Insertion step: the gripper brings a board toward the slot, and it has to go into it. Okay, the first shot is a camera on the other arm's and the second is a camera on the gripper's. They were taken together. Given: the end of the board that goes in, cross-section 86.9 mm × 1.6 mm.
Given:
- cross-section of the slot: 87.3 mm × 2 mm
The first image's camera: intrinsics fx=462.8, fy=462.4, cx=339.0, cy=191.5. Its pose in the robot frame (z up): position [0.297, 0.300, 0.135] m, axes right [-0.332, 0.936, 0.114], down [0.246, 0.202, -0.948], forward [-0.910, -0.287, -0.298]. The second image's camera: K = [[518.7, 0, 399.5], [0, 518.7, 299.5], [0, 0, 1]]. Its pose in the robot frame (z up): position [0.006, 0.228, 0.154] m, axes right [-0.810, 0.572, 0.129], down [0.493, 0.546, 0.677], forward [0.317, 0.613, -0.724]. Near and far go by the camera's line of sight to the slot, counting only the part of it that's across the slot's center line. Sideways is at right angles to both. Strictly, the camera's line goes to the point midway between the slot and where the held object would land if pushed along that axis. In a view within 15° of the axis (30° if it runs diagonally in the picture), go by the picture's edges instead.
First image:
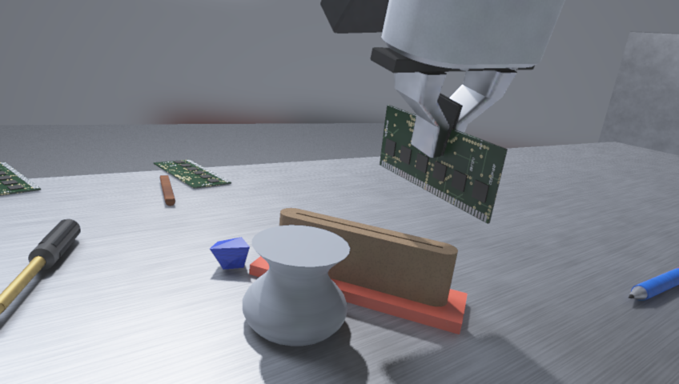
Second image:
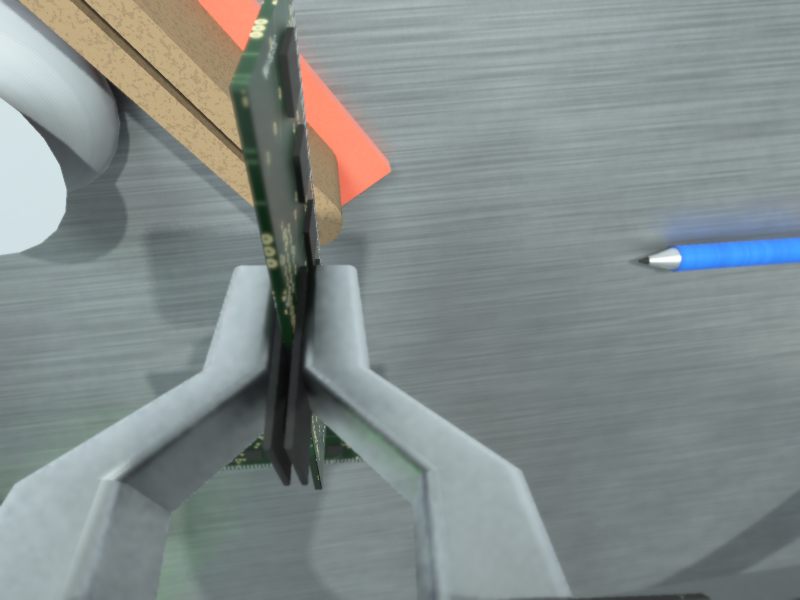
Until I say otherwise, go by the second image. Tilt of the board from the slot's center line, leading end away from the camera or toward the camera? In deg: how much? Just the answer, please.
5 degrees toward
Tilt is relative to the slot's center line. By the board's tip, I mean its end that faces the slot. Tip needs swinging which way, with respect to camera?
Away from the camera.
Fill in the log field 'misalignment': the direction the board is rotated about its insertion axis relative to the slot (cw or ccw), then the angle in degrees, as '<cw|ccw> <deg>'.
cw 37
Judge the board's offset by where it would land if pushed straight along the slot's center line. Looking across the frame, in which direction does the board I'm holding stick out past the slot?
To the right.
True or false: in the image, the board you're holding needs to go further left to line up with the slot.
True
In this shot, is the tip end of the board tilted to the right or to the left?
It's tilted to the right.
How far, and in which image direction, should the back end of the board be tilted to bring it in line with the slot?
3° to the right
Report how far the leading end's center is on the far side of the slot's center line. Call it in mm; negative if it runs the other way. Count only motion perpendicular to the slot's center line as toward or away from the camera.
4.9
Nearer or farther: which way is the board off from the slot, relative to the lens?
Farther
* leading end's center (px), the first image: [427, 190]
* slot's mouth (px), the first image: [366, 229]
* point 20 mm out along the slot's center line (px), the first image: [370, 196]
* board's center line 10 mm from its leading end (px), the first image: [430, 174]
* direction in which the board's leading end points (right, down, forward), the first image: [-0.08, 0.91, 0.40]
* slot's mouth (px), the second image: [173, 90]
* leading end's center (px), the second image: [312, 213]
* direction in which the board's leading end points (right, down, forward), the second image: [-0.04, -0.73, 0.68]
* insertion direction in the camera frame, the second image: [-0.13, -0.68, 0.72]
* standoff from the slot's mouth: 26.0 mm
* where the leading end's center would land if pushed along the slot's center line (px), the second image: [311, 152]
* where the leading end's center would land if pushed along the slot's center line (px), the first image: [420, 233]
